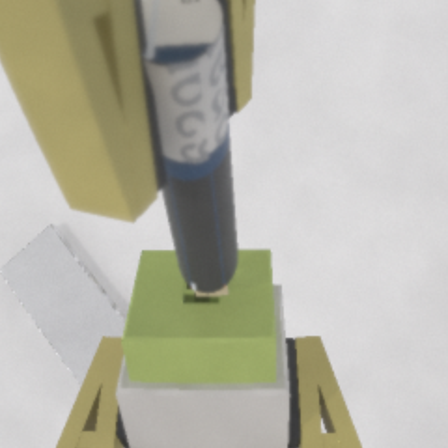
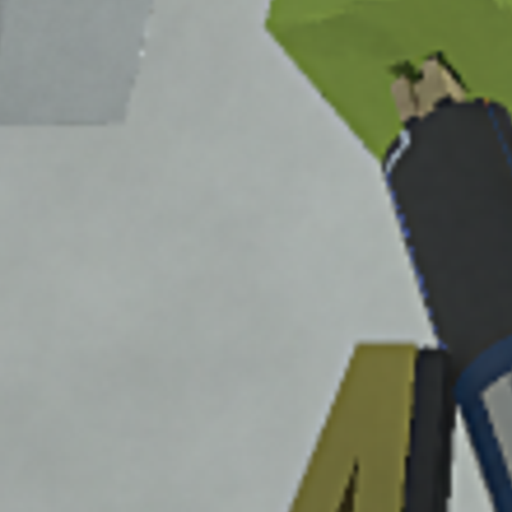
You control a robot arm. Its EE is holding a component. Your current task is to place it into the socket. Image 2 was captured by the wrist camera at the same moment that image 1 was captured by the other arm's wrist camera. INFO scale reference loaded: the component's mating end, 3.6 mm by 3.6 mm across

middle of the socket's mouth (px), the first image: (201, 290)
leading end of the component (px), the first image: (212, 282)
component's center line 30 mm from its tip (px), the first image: (185, 93)
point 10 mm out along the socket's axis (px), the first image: (196, 220)
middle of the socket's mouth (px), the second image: (428, 79)
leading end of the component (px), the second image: (425, 85)
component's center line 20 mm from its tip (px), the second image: (504, 300)
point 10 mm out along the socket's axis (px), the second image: (411, 196)
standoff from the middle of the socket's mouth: 2 mm
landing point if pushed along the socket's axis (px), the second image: (428, 65)
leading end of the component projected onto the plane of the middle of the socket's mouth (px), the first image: (212, 294)
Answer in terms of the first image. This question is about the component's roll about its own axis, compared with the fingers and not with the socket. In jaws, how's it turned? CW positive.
-25°
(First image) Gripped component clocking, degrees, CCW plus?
+25°
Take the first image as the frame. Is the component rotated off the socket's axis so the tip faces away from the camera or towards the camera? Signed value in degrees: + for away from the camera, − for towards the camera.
21
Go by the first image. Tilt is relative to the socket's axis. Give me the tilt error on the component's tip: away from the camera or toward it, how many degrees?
Away from the camera, 21°
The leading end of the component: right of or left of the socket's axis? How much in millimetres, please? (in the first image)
right, 1 mm
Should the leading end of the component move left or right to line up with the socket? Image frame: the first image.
left
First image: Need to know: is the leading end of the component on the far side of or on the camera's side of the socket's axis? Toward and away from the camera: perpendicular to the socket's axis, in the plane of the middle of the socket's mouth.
camera's side
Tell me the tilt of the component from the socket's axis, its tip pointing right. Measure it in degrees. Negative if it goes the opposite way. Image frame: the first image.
2
